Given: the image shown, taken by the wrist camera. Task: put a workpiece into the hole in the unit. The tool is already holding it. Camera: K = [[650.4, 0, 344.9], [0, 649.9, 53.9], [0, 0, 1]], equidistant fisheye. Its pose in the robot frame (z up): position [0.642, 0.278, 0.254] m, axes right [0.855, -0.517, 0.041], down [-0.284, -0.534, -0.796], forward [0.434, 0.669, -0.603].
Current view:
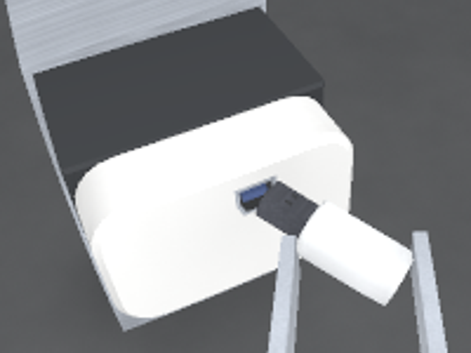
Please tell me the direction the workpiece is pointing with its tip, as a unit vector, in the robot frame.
[-0.51, 0.82, 0.24]

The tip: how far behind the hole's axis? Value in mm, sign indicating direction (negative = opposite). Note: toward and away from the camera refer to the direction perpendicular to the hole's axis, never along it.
-3

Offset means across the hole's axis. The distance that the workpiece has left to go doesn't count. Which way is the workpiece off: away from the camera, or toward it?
toward

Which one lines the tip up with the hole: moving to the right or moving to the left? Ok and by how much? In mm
left, 2 mm

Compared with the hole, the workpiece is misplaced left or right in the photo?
Right

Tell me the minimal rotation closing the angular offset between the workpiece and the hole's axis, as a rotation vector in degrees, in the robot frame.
[-15, 0, -31]

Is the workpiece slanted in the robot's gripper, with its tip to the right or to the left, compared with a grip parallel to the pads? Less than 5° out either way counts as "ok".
left

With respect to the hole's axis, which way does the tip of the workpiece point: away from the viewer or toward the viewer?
toward

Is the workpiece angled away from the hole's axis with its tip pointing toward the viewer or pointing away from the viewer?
toward

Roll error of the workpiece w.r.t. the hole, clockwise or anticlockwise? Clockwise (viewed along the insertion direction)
clockwise

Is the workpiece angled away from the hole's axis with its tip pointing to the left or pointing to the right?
left
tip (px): (265, 198)
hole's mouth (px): (256, 197)
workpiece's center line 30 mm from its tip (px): (375, 265)
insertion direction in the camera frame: [-0.52, -0.53, 0.67]
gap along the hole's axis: 4 mm
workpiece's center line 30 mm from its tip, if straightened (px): (330, 293)
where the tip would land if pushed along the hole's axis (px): (258, 187)
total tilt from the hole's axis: 35°
